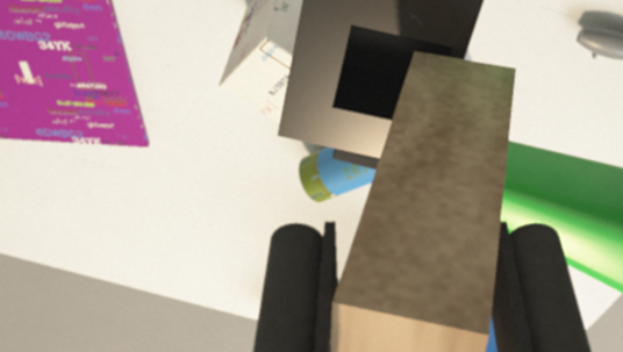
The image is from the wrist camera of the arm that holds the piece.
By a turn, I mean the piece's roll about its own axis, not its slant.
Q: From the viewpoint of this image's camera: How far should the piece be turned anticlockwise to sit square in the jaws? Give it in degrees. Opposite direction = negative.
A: +4
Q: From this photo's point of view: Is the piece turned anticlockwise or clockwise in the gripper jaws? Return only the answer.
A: Clockwise
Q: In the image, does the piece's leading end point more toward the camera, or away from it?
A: Away
